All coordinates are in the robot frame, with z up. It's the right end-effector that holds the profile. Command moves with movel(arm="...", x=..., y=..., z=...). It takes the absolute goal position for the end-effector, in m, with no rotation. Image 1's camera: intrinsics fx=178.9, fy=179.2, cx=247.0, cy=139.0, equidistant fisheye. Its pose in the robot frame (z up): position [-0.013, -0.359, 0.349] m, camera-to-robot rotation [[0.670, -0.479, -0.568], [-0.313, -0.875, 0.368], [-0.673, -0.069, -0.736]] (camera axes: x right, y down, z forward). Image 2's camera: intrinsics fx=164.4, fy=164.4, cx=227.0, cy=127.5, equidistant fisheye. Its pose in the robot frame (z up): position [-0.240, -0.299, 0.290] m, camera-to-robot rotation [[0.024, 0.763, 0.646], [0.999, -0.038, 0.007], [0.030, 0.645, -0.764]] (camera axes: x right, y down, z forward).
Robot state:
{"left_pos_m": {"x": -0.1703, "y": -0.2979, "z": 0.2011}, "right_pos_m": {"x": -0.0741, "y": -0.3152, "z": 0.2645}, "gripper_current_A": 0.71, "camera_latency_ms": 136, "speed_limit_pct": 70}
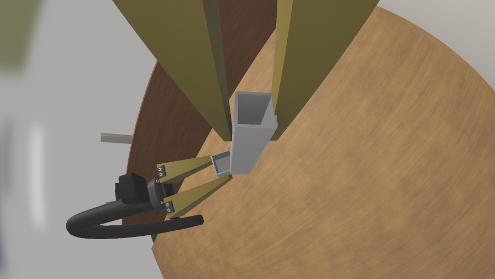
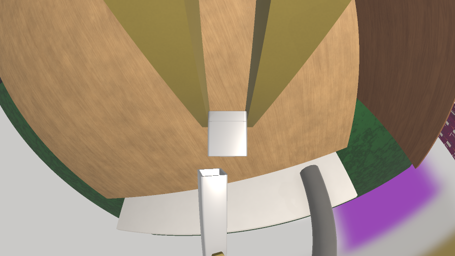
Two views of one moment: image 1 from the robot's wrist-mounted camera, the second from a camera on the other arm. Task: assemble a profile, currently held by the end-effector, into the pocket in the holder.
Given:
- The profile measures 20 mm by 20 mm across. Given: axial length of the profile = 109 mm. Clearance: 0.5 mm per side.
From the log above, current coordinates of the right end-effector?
{"x": -0.0741, "y": -0.3152, "z": 0.2645}

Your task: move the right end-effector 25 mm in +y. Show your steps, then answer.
Now at {"x": -0.0741, "y": -0.3152, "z": 0.2645}
Move by {"x": 0.0000, "y": 0.0250, "z": 0.0000}
x: -0.0741 + 0.0000 = -0.0741
y: -0.3152 + 0.0250 = -0.2902
z: 0.2645 + 0.0000 = 0.2645
=> movel(arm="right", x=-0.0741, y=-0.2902, z=0.2645)
